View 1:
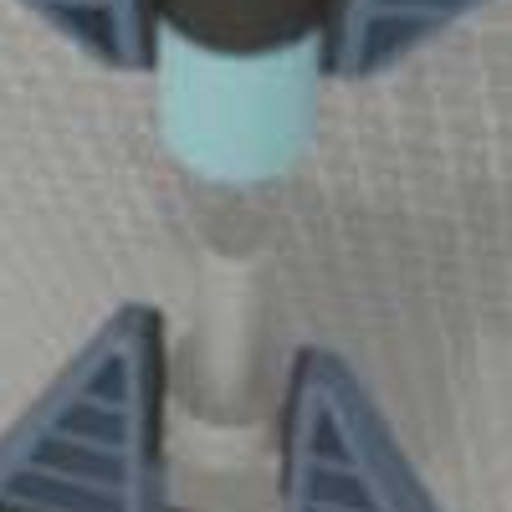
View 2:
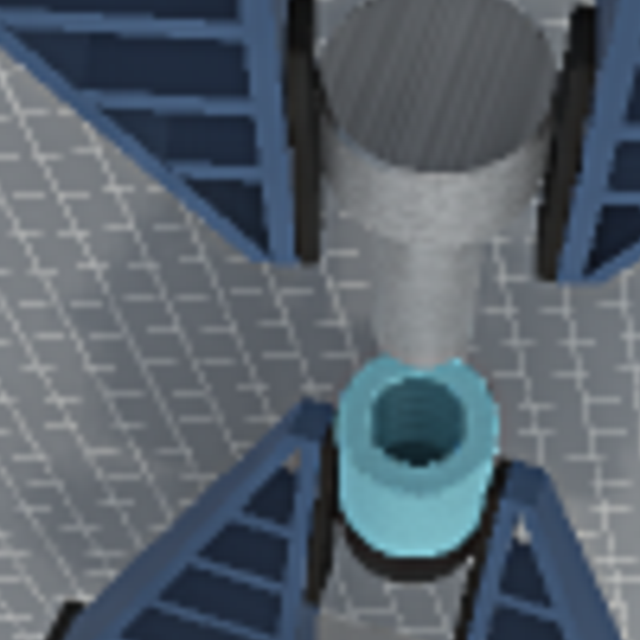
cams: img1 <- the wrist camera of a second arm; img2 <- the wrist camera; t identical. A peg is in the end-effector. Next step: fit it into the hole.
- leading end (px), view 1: [234, 232]
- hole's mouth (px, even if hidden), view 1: [236, 124]
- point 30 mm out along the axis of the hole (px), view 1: [229, 284]
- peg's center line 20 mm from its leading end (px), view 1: [230, 326]
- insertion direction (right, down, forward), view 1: [0.00, -0.70, -0.72]
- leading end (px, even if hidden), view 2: [422, 324]
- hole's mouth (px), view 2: [417, 419]
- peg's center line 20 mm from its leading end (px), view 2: [429, 220]
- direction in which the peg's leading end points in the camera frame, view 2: [0.00, 0.50, 0.87]
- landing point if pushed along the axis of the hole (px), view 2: [417, 411]
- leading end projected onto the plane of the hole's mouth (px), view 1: [239, 118]
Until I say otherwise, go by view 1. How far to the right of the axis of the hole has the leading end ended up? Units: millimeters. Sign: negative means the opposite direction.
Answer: 0.3
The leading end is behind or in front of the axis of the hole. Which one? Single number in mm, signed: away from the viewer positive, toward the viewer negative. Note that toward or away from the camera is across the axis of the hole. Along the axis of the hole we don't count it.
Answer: 0.8
